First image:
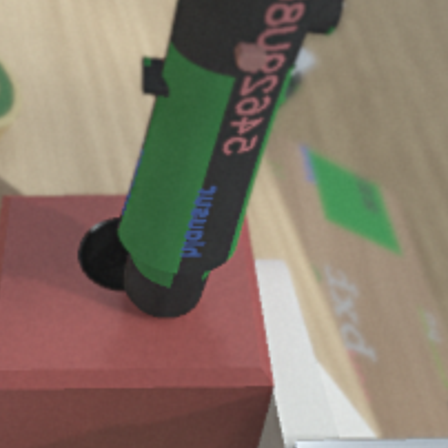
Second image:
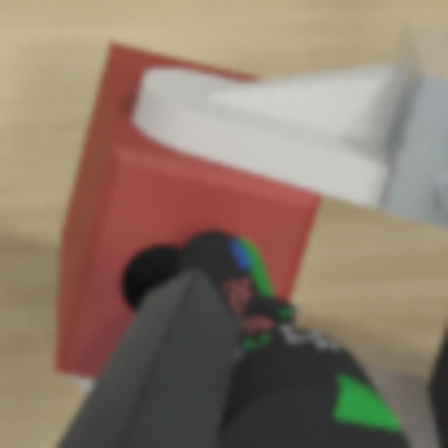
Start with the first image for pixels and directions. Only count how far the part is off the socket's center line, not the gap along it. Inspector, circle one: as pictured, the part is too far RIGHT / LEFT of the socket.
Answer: Right
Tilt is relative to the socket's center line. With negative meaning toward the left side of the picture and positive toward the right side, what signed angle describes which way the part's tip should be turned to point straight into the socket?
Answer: +8°
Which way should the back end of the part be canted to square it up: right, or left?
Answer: It should be canted left.
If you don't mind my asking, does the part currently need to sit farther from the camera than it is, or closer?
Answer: farther
